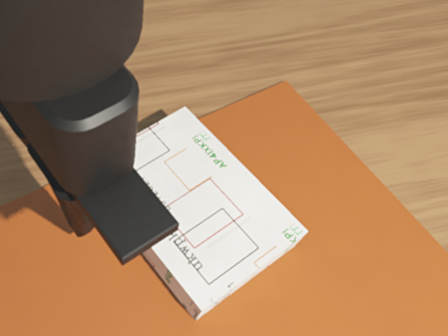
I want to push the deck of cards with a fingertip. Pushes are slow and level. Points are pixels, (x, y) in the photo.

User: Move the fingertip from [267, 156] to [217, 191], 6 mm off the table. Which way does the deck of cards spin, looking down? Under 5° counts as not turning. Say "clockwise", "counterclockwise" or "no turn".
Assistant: no turn
